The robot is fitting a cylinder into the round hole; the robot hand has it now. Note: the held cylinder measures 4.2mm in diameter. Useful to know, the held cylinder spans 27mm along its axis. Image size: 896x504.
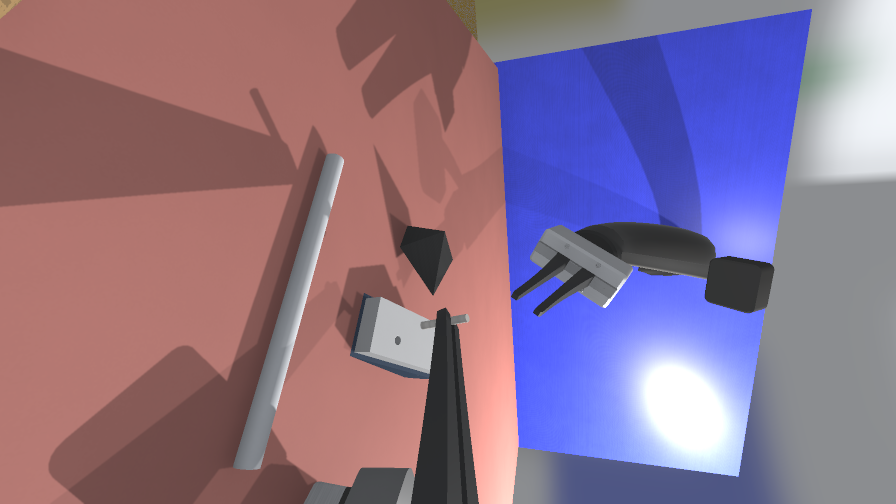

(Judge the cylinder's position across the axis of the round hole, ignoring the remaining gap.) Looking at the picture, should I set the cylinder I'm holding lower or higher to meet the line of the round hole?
lower
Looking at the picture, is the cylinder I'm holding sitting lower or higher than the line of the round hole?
higher
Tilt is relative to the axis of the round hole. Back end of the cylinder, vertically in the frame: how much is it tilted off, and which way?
5°, up
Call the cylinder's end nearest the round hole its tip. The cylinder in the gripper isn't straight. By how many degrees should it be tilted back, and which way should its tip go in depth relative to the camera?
4°, tip away from the camera
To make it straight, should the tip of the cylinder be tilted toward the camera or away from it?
The tip should be tilted 4° away from the camera.
